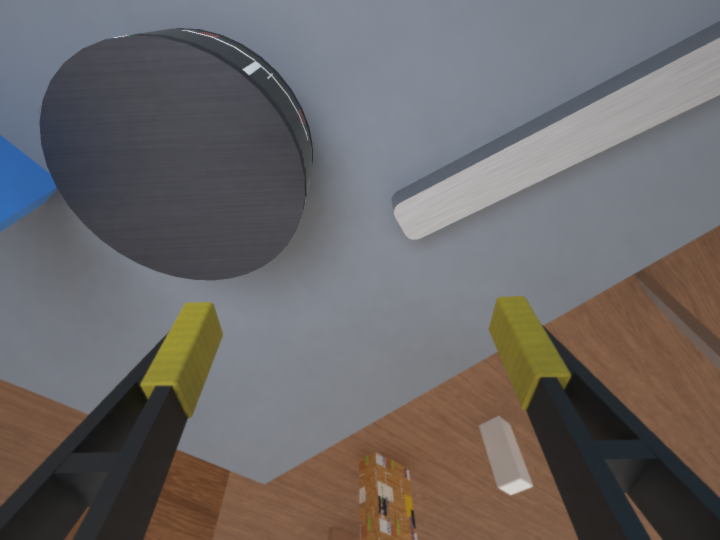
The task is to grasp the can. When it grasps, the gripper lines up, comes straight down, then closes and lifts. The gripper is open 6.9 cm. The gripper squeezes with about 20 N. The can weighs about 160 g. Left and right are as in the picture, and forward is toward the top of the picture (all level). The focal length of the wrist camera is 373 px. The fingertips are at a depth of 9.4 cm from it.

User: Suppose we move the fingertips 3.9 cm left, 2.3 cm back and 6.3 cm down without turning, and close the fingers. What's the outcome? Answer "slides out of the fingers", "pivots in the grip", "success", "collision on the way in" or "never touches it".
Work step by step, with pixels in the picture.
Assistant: Open fingertips: (179, 257) and (343, 254)
Their height above the table: 2.5 cm
Way in: a finger hits the can at (171, 274).
Answer: collision on the way in

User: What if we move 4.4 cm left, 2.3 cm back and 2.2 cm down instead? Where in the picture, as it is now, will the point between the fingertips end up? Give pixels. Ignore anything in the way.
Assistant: (224, 323)

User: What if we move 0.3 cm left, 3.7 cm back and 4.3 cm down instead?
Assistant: (348, 311)

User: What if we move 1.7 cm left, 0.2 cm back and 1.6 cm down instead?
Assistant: (297, 283)
